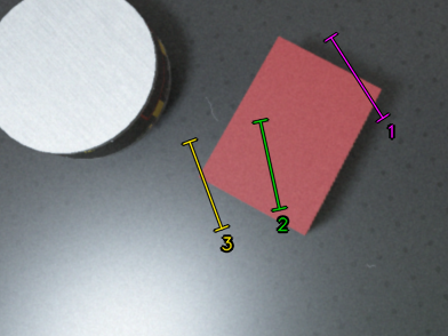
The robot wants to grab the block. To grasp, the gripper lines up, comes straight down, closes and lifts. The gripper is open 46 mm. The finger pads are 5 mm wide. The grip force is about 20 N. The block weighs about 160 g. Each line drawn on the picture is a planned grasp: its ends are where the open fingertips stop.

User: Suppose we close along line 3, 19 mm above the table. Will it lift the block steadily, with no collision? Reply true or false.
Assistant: false
